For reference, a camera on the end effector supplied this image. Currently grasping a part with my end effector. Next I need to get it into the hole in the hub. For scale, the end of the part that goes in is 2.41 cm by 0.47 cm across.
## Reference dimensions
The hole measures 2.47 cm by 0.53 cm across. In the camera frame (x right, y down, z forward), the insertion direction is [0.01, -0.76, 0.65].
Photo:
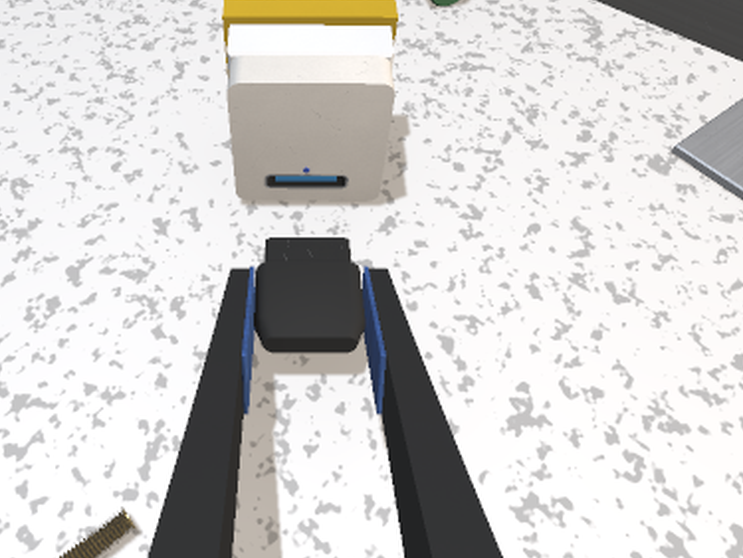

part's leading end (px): x=307, y=242
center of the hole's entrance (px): x=306, y=181
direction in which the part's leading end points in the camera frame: [0.00, -0.66, 0.75]
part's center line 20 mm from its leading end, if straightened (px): x=308, y=303
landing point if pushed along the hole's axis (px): x=306, y=181
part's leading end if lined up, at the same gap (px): x=306, y=242
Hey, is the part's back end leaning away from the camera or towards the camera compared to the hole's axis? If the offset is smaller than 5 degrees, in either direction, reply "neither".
towards
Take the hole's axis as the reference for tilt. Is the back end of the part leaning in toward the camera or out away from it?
toward
